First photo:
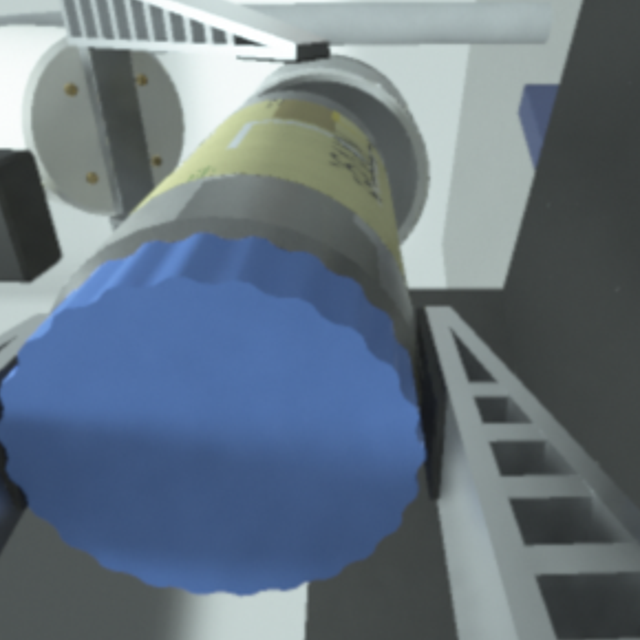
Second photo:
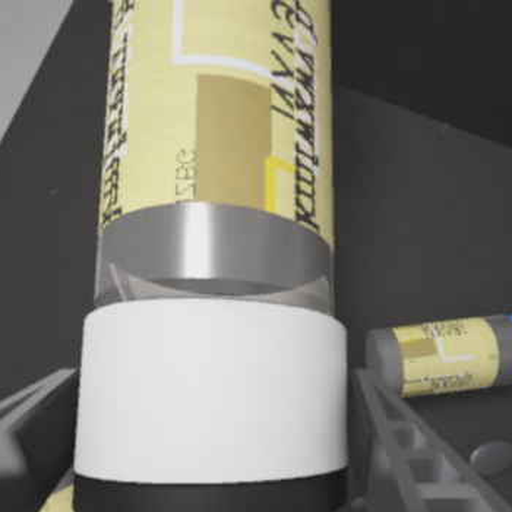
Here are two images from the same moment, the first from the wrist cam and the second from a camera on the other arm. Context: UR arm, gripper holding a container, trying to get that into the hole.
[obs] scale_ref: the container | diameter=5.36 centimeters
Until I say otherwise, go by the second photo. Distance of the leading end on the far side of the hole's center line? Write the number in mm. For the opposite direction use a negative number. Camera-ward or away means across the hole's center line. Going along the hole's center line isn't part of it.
-8.2

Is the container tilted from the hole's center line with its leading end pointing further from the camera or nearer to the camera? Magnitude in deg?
0.2° further
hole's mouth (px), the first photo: (324, 181)
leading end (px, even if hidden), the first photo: (296, 184)
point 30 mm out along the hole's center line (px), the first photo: (319, 216)
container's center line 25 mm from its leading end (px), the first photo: (288, 213)
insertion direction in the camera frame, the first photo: [-0.03, -0.48, 0.88]
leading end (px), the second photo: (220, 325)
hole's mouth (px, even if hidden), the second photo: (222, 333)
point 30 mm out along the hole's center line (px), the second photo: (225, 223)
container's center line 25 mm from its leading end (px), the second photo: (222, 225)
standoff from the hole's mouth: 0.2 mm
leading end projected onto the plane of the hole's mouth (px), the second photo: (220, 326)
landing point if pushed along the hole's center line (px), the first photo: (297, 184)

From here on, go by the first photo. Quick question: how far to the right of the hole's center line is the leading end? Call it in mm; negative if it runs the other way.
-7.7

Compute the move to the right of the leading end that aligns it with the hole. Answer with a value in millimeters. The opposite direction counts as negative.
+7.7
